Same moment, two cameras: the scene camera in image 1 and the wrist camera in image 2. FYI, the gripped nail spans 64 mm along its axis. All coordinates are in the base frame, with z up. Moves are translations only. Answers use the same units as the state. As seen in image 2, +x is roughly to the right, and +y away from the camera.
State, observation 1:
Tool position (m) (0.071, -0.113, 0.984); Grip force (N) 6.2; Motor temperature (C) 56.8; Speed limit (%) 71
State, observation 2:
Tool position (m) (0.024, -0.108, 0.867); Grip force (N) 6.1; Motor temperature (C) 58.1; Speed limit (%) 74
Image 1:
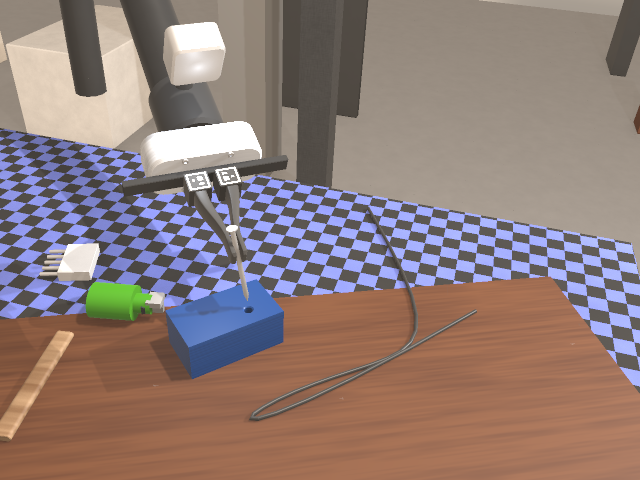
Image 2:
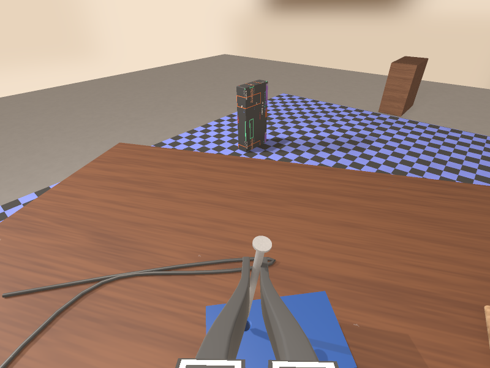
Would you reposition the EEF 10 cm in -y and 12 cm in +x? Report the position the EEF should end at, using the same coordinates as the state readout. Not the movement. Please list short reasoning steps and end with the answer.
Now at (0.024, -0.108, 0.867)
Move by (0.120, -0.100, 0.000)
x: 0.024 + 0.120 = 0.144
y: -0.108 - 0.100 = -0.208
z: 0.867 + 0.000 = 0.867
=> (0.144, -0.208, 0.867)
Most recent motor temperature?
58.1 C
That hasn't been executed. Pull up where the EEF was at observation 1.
(0.071, -0.113, 0.984)
